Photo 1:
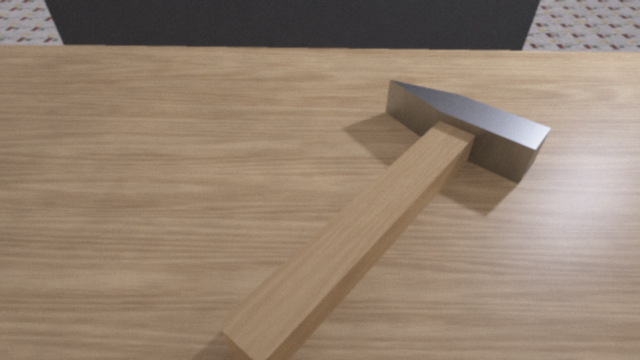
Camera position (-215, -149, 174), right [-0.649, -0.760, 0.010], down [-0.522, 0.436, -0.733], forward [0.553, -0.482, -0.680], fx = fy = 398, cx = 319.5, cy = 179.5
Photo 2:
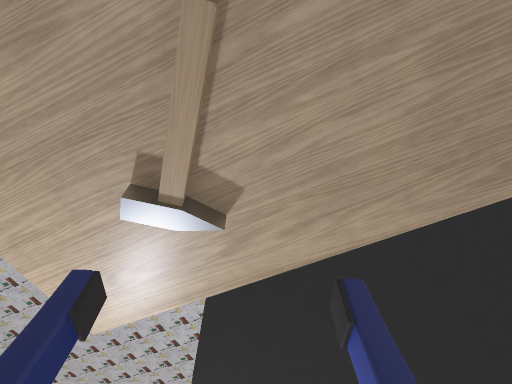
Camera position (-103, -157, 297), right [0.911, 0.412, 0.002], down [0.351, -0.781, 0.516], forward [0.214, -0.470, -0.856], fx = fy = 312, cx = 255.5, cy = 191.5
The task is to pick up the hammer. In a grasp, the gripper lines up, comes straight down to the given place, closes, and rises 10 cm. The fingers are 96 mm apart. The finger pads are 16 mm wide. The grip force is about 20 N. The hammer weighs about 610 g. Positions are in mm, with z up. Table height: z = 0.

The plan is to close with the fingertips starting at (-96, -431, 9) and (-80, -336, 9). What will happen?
It's held firmly, and lifts cleanly.

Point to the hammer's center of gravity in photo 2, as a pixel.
(168, 201)
